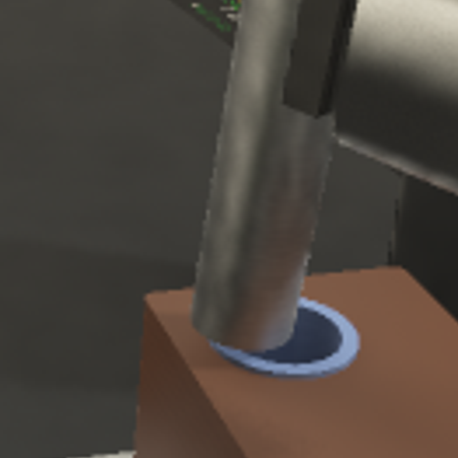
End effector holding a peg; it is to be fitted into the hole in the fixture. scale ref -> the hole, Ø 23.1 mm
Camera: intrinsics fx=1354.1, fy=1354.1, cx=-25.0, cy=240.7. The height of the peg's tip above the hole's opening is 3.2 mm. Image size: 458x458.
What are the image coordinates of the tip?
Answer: [241, 321]

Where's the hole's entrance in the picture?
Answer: [282, 331]

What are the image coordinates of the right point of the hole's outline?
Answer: [342, 339]

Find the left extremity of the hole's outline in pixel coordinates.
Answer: [222, 324]

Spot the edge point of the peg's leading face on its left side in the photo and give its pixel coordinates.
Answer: [190, 312]

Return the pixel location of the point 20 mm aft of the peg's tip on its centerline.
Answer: [257, 232]

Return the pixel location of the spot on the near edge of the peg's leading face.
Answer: [236, 349]

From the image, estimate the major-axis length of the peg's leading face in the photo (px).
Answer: 104

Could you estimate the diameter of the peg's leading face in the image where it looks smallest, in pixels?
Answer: 55

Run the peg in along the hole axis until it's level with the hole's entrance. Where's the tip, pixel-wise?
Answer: [239, 335]

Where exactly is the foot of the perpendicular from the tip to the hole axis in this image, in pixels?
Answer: [284, 318]

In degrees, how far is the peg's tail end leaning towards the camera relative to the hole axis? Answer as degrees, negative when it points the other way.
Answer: +1

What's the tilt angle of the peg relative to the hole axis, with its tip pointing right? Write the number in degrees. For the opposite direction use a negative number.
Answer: -4

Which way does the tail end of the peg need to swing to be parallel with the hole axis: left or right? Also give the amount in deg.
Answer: 4 degrees left
